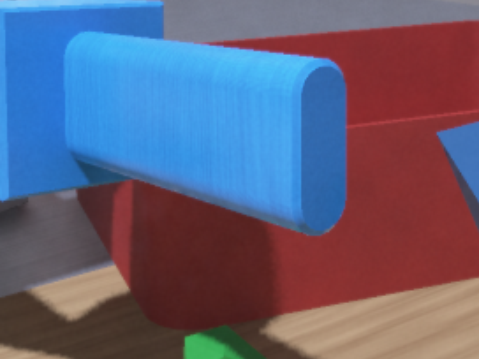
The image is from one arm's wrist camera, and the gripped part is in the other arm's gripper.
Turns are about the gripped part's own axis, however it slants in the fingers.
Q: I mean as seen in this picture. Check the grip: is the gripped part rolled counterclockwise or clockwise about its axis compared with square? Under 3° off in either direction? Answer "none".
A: clockwise
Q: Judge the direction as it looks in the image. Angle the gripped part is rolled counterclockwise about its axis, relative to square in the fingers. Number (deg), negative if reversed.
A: -9
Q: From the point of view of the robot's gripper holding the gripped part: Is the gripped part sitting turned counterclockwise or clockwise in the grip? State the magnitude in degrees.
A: counterclockwise, 9°
